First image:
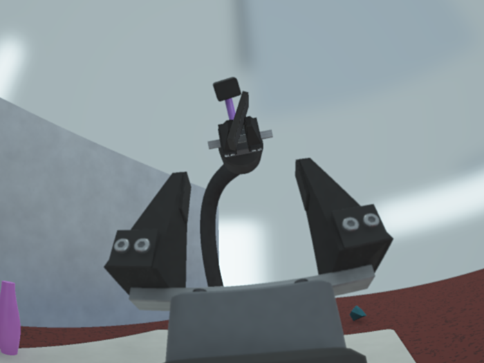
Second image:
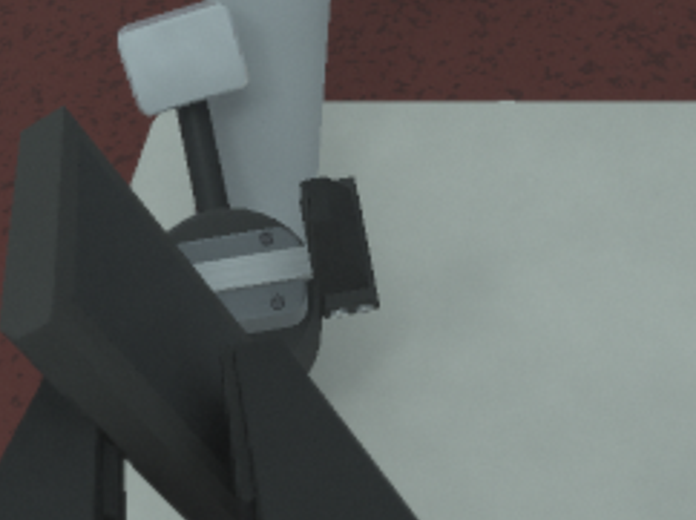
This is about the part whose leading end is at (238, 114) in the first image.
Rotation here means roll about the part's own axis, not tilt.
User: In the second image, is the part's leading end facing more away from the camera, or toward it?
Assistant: away
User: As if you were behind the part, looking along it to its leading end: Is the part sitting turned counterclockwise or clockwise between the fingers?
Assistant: counterclockwise
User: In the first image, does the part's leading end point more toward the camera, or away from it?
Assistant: toward
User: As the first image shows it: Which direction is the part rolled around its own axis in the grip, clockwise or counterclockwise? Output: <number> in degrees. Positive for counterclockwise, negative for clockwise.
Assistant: -27
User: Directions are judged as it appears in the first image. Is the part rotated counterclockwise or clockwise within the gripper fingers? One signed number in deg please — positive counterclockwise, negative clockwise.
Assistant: -27
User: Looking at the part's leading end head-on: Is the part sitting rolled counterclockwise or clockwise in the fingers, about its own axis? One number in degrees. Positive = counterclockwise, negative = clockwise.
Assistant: -27
